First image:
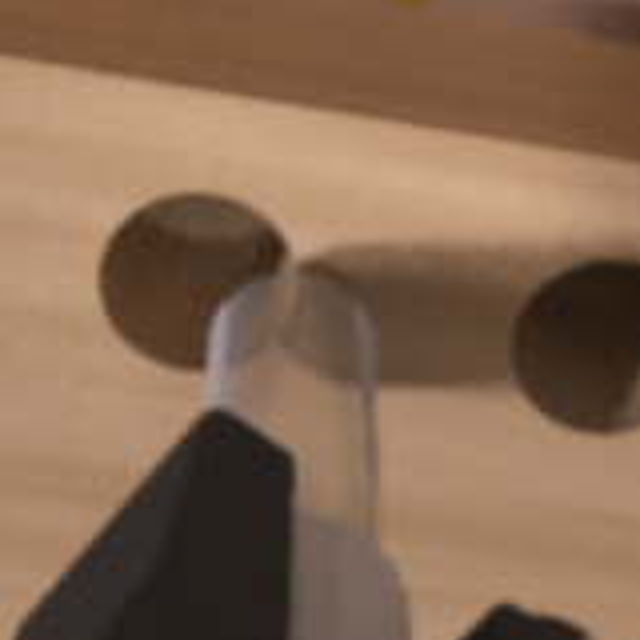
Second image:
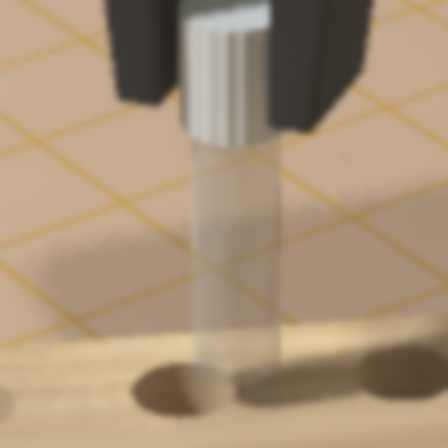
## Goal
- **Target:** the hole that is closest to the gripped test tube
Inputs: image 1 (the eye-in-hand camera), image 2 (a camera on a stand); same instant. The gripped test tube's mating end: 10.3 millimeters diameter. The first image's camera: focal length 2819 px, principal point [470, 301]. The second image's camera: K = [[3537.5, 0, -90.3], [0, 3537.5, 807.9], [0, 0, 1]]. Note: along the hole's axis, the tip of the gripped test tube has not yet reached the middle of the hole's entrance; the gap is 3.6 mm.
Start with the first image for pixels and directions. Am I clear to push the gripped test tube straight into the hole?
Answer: No. Move the gripped test tube 6.2 mm left and 1.7 mm closer to the camera. Then slide it straight in.
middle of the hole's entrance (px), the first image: [198, 283]
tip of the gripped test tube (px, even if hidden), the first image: [292, 340]
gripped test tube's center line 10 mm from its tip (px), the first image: [291, 415]
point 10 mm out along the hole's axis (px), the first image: [190, 354]
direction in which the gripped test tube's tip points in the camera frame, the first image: [-0.05, -0.43, 0.90]
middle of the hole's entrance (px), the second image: [183, 390]
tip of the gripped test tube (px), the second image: [236, 365]
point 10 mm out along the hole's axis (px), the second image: [181, 317]
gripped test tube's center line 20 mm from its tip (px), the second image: [236, 216]
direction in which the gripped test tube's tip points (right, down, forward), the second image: [0.06, 0.78, 0.62]
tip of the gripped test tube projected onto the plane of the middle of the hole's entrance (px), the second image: [237, 391]
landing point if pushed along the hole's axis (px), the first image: [293, 315]
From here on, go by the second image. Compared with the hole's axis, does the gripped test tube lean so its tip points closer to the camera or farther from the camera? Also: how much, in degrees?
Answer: 0.1° closer
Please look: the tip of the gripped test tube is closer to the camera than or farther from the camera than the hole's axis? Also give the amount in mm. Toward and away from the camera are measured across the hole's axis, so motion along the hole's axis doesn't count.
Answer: 0.6 mm closer
